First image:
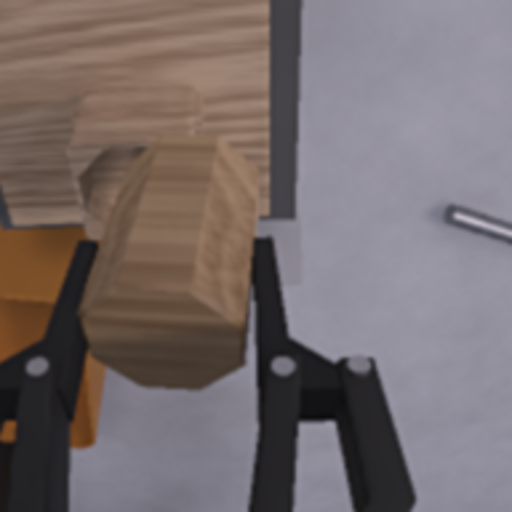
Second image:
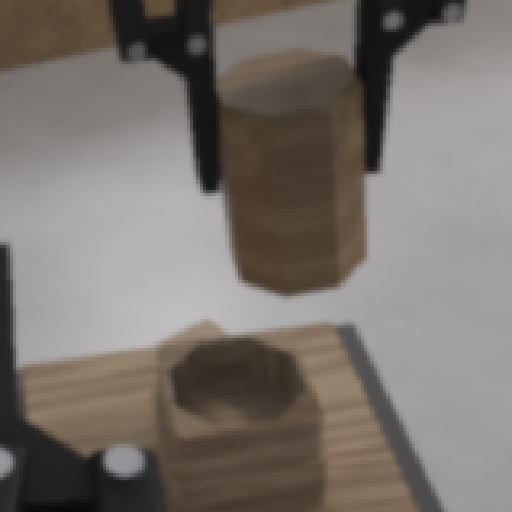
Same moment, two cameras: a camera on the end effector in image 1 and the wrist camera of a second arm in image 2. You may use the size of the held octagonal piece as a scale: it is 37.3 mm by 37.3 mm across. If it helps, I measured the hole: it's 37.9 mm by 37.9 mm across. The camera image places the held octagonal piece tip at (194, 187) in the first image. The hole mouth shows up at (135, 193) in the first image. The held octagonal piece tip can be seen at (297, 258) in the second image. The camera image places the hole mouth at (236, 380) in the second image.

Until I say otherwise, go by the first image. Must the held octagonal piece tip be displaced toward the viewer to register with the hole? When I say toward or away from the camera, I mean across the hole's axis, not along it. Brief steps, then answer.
The first image: tip at (194, 187), hole at (135, 193)
The second image: tip at (297, 258), hole at (236, 380)
Let g be the gap along the axis, d the offset away from the first image's camera, and s the offset to the right in the first image
s ≈ 18.2 mm
In the first image it looks -5.0 mm out along the axis: 0.62 g + 0.78 d - 0.05 s = -5.0
In the second image it looks 35.4 mm out along the axis: 0.75 g - 0.66 d - 0.02 s = 35.4
Solving: g = 25.3 mm, d = -25.4 mm
Final answer: no
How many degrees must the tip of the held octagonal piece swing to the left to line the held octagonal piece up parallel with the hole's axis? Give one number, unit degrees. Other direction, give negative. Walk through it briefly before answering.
Tip at (194, 187)
50 mm back along its center line: (167, 318)
If it were straight, that would be at (184, 318)
The difference has a component of 17.1 px to the left
At about 4.3 px/mm, that's 17.1 / 4.3 = 4.0 mm
Its back end leans asin(4.0 / 50) = 5° that way, so its tip points to the right
Final answer: 5
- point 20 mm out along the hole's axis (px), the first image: (127, 232)
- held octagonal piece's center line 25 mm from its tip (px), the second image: (291, 186)
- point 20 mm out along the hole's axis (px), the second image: (234, 326)
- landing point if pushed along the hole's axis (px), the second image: (296, 325)
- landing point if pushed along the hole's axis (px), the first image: (198, 139)
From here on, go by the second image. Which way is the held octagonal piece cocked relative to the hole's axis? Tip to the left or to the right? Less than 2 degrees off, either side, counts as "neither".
right
